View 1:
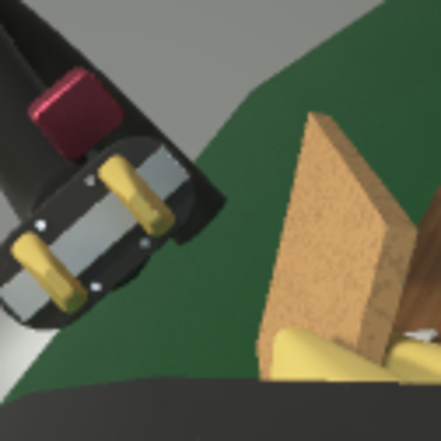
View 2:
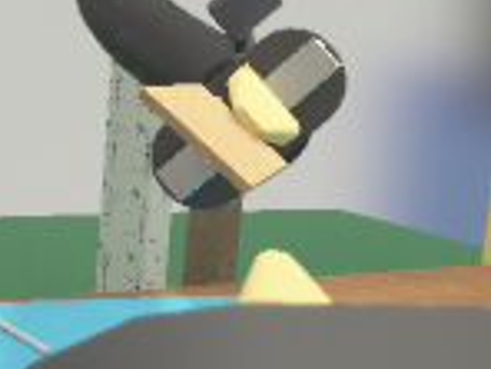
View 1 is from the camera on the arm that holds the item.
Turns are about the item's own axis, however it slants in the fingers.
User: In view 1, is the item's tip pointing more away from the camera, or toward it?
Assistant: Away
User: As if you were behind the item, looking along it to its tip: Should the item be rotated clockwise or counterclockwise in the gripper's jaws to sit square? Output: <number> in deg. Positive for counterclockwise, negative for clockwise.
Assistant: 8
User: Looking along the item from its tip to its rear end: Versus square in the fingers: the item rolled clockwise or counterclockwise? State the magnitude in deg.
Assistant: 8° counterclockwise
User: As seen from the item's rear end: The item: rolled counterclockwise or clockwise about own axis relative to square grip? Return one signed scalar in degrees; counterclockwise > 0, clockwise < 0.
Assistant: -8
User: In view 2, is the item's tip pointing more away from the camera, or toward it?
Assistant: Toward
